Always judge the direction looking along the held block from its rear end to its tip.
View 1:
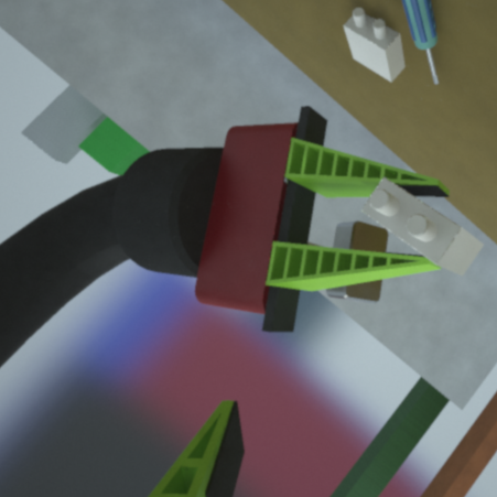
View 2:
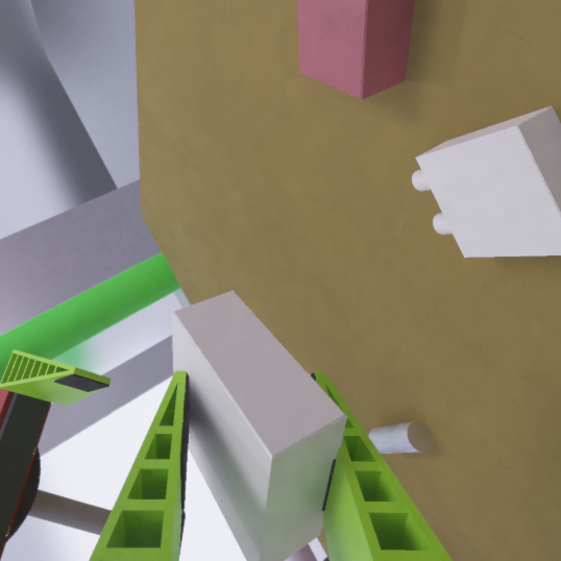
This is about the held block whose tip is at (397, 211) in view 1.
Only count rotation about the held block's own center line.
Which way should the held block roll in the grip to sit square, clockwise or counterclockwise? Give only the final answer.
clockwise
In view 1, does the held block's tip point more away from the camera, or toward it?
toward
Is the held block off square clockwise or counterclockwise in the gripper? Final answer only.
counterclockwise
